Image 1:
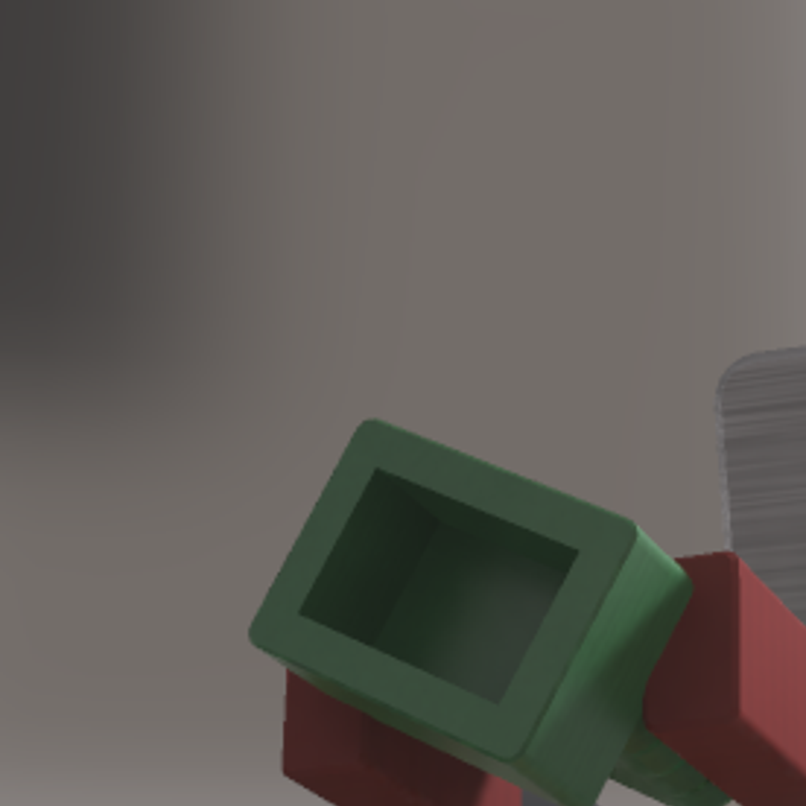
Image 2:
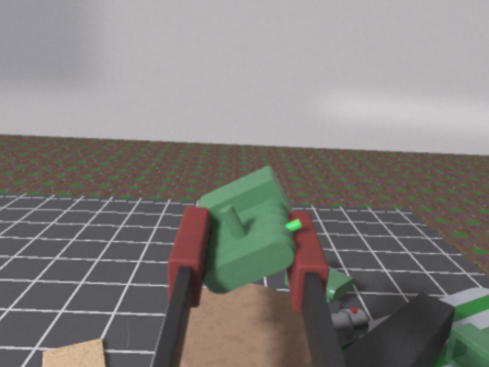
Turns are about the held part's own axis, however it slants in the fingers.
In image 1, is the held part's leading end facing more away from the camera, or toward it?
Toward

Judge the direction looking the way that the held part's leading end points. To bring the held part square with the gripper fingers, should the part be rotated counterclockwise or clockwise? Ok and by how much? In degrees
Clockwise, 29°

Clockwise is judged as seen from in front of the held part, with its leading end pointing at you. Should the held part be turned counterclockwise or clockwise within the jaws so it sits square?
Counterclockwise
